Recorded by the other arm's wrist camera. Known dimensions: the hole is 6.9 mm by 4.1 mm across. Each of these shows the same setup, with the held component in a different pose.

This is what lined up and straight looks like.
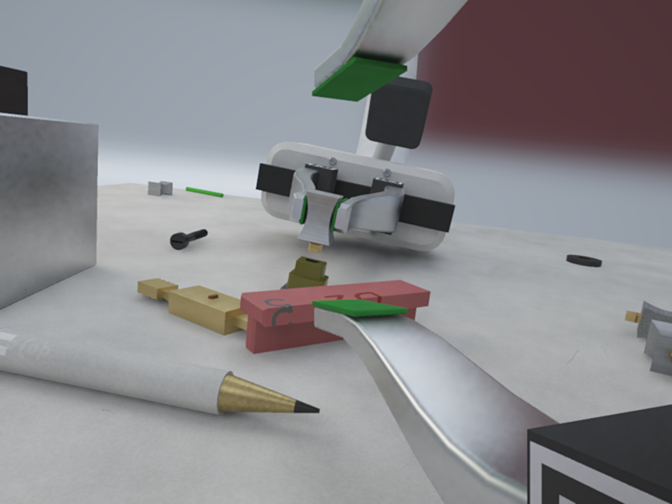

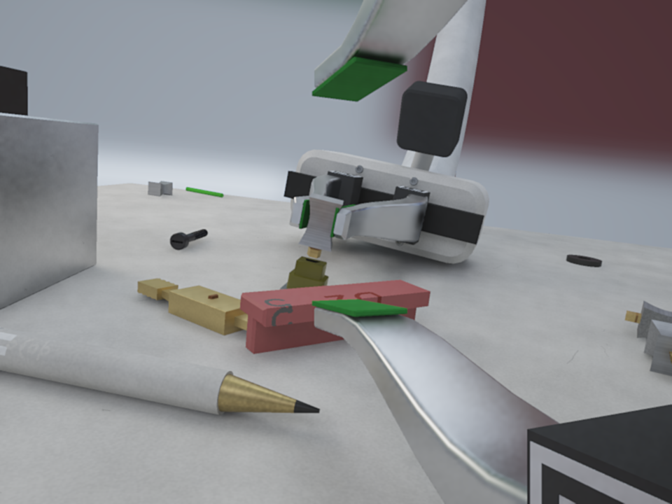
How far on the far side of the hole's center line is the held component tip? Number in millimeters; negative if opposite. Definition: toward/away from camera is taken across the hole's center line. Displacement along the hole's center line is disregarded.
-3.0

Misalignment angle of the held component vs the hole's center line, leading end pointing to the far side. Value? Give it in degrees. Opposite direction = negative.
1
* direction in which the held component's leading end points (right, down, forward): [-0.23, 0.94, 0.23]
